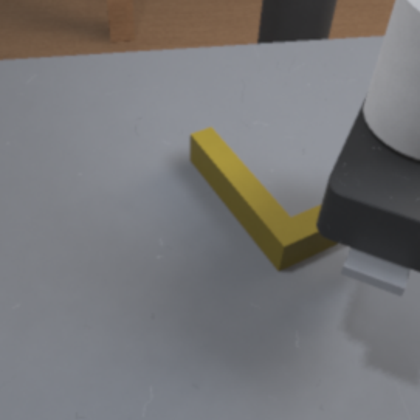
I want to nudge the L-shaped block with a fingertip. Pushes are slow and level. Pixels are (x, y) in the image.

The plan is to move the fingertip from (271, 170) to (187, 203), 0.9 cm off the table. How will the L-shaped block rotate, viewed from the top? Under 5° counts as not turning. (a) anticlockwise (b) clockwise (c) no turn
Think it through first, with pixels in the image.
In the image, it goes mostly left.
The center of mass is at (256, 201).
The push's line passes above the center of mass.
Pushing left, above the center of mass, turns it counterclockwise.
Answer: a
